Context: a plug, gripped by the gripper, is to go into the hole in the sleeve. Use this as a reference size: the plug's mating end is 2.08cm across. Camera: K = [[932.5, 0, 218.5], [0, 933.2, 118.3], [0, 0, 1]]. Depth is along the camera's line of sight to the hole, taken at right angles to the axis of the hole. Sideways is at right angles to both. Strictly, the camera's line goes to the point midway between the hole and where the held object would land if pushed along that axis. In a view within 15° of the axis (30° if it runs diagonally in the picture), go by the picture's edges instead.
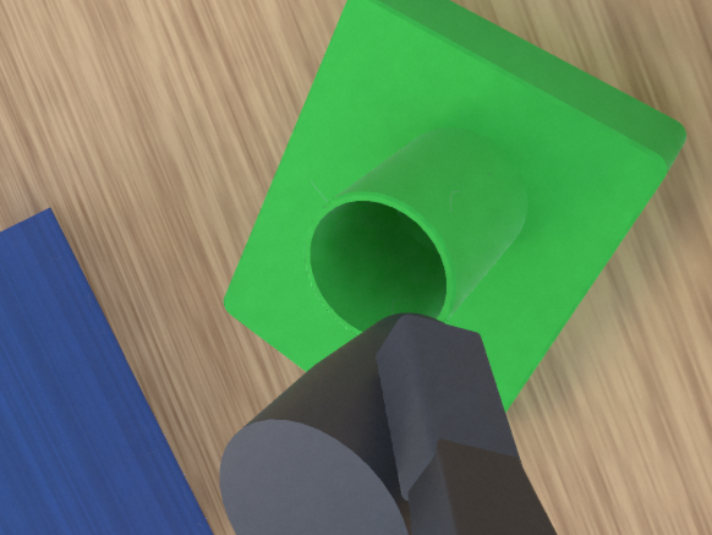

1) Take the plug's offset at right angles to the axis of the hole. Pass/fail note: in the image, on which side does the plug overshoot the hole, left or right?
Right
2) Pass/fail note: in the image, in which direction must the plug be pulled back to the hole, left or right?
Left
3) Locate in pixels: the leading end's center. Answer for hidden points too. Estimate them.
[423, 375]
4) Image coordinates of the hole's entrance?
[375, 270]
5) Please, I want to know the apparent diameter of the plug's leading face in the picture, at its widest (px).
144
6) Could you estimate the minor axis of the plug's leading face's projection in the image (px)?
107
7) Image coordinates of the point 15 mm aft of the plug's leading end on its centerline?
[372, 439]
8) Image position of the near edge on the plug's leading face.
[462, 336]
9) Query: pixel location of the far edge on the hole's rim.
[337, 314]
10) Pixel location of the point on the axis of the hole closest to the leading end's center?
[335, 307]
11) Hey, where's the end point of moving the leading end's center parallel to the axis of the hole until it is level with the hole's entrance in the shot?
[457, 331]
